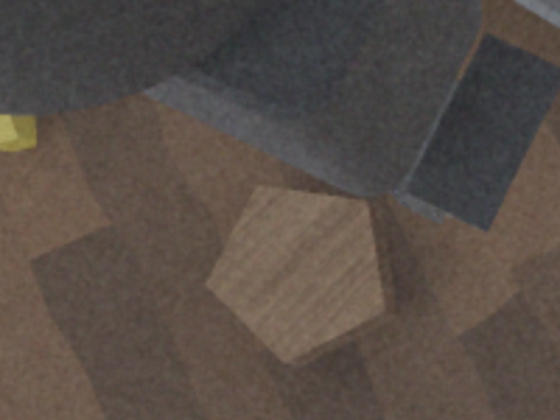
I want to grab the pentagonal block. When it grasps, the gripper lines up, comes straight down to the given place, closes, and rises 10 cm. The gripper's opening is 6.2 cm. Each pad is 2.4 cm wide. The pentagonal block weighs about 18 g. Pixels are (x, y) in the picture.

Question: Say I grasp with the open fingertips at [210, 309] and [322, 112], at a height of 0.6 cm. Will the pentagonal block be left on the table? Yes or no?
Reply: No
